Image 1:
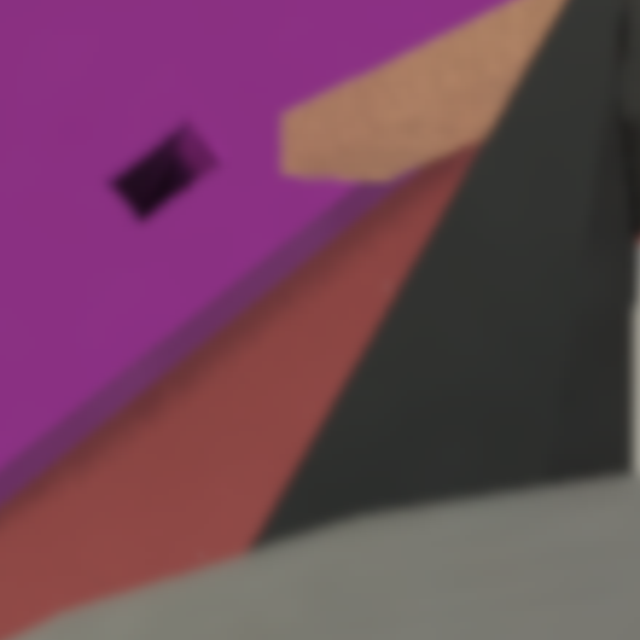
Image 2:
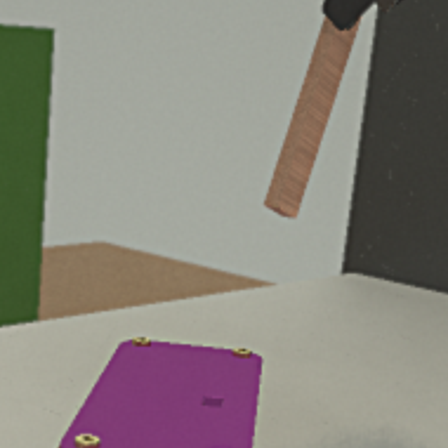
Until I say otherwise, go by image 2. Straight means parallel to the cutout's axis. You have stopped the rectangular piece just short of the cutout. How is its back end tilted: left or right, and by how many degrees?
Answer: Right, 12°
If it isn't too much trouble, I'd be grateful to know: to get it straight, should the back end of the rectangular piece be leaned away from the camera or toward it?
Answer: Toward
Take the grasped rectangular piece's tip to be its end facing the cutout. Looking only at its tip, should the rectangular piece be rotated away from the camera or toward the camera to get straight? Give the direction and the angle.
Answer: Away from the camera, 19°
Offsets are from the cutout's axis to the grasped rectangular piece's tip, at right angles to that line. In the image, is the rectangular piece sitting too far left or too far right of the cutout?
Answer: Right
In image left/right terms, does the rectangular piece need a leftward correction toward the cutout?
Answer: Yes
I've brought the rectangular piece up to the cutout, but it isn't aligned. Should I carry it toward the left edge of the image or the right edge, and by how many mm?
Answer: The left edge, 10 mm
